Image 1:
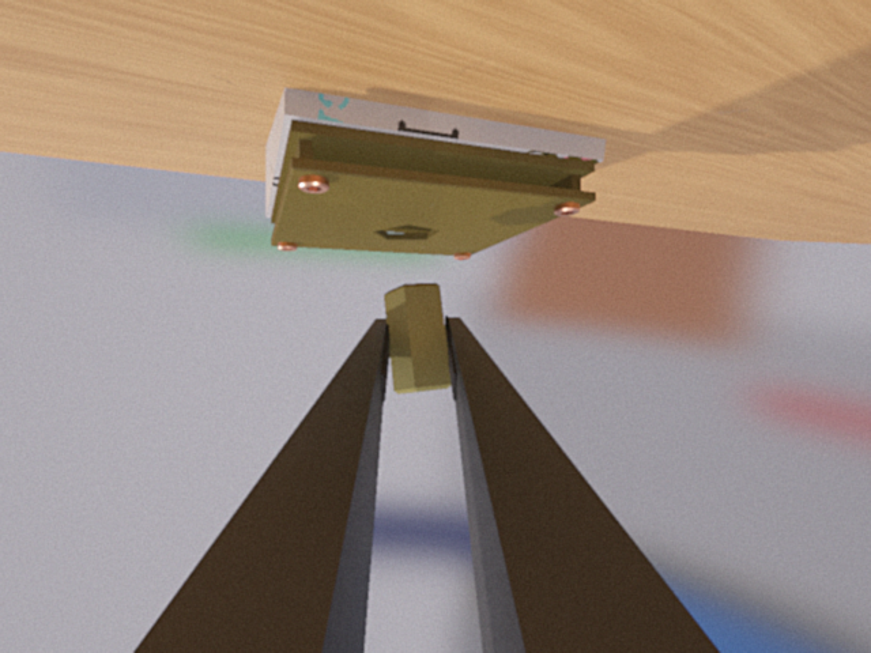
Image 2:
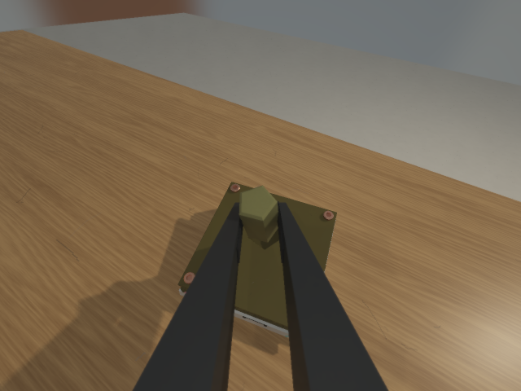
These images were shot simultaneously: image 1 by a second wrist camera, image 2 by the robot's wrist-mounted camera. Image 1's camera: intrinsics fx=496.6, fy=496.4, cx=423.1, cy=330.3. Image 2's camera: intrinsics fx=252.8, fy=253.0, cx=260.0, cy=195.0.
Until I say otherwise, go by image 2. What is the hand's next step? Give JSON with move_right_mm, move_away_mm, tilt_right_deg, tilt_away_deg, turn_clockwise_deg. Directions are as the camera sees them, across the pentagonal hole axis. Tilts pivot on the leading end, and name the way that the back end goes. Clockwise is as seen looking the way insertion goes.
{"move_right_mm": 1.6, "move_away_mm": 6.2, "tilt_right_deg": 5, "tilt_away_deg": 5, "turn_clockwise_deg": 20}
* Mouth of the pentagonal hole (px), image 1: [408, 234]
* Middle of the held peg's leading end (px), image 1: [413, 288]
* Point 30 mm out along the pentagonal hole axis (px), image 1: [409, 322]
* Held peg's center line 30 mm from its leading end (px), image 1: [424, 380]
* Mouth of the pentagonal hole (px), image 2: [264, 232]
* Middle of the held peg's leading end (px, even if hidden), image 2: [262, 227]
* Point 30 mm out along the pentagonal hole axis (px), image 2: [265, 209]
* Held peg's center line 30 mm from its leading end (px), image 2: [256, 204]
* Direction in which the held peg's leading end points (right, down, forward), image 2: [0.09, 0.48, 0.87]
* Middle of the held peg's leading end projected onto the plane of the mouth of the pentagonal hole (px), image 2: [262, 241]
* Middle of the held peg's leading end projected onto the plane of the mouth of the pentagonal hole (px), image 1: [413, 229]
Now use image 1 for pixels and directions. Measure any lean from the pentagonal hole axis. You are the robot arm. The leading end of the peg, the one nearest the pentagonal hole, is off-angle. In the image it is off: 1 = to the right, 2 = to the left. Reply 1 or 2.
2
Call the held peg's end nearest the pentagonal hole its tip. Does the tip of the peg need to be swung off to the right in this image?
Yes.
